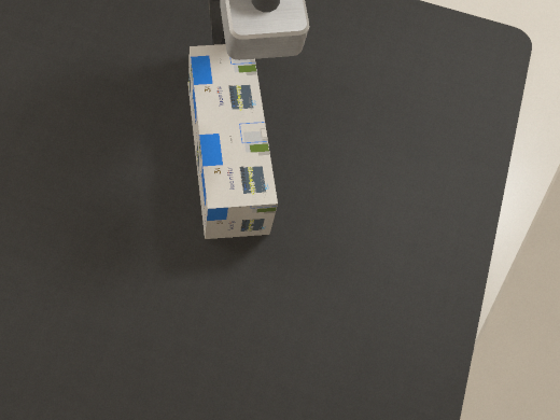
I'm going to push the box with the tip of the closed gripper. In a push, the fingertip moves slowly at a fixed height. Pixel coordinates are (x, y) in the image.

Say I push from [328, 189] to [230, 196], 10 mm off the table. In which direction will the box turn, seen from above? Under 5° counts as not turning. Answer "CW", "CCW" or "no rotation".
CW
